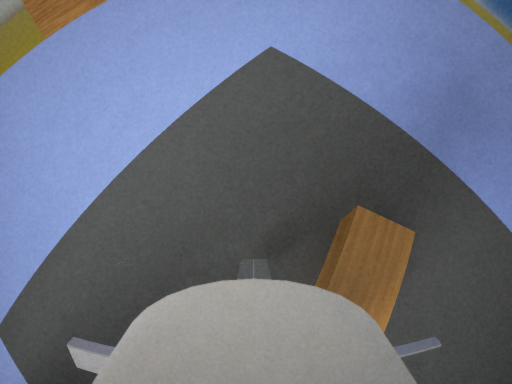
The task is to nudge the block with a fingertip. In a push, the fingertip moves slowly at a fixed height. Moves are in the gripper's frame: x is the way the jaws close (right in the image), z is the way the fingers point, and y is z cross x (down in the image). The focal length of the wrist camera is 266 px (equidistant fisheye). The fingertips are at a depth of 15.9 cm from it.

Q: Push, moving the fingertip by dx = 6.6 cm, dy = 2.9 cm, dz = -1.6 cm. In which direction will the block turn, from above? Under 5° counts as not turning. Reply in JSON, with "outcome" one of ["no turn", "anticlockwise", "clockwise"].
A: {"outcome": "anticlockwise"}
